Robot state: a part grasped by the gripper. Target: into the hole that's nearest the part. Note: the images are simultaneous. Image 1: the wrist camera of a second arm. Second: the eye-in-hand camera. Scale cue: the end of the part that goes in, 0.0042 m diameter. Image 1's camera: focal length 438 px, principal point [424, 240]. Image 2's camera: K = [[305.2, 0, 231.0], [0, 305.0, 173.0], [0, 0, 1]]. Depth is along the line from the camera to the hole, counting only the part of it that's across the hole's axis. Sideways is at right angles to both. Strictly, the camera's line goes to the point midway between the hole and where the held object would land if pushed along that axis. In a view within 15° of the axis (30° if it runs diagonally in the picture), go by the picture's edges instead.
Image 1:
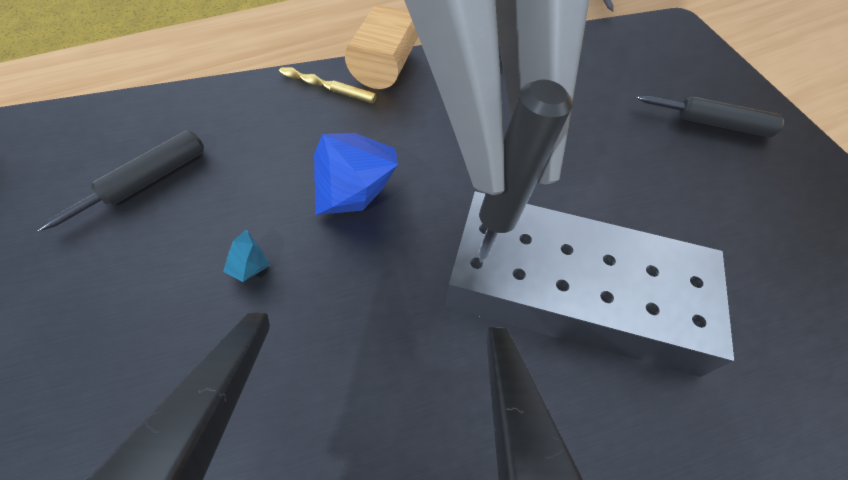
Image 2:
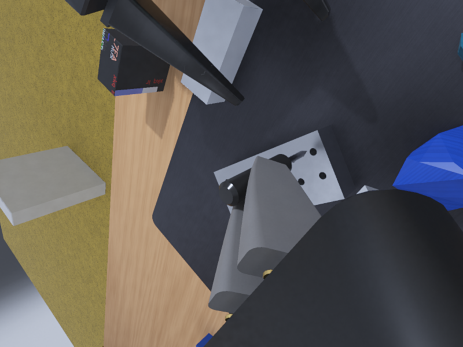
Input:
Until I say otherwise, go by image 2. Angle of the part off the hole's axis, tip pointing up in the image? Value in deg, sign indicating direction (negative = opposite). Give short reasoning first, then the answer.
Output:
Tip at [306, 151]
50 mm back along its center line: [261, 175]
If it were straight, that would be at [264, 171]
The difference has a component of 2.4 px down in the image
At about 1.83 px/mm, that's 2.4 / 1.83 = 1.3 mm
Its back end leans asin(1.3 / 50) = 1° that way, so its tip points up in the image
So: 1

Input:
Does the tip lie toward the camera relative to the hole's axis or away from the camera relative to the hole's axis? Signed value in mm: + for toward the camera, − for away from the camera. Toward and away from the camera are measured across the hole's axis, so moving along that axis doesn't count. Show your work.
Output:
Image 2: tip at [306, 151], hole at [313, 151]
Image 1: tip at [480, 261], hole at [476, 263]
Let g be the gap along the axis, d the offset away from image 2's camera, and s the offset downward in image 2
s ≈ -2.4 mm
In image 2 it looks 3.5 mm out along the axis: 0.48 g + 0.88 d + 0.01 s = 3.5
In image 1 it looks 1.2 mm across the axis (right is positive): 0.99 d - 0.13 s = 1.2
Solving: g = 5.7 mm, d = 0.9 mm
So: -0.9

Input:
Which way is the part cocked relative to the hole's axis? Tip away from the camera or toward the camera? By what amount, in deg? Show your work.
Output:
Tip at [306, 151]
50 mm back along its center line: [261, 175]
If it were straight, that would be at [264, 171]
The difference has a component of 4.0 px away from the camera
At about 1.43 px/mm, that's 4.0 / 1.43 = 2.8 mm
Its back end leans asin(2.8 / 50) = 3° that way, so its tip points toward the camera
So: Toward, 3°
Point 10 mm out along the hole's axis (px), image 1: [480, 250]
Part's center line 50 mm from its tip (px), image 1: [515, 175]
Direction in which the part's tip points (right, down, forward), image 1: [-0.10, 0.55, 0.83]
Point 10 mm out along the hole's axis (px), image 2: [306, 155]
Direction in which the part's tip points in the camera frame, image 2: [0.66, -0.32, 0.68]
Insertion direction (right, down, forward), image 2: [0.64, -0.28, 0.72]
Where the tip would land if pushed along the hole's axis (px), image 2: [310, 149]
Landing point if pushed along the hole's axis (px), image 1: [478, 268]

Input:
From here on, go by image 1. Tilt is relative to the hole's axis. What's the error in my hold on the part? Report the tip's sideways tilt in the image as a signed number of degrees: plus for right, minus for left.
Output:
-3°

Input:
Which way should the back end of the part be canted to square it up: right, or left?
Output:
It should be canted left.
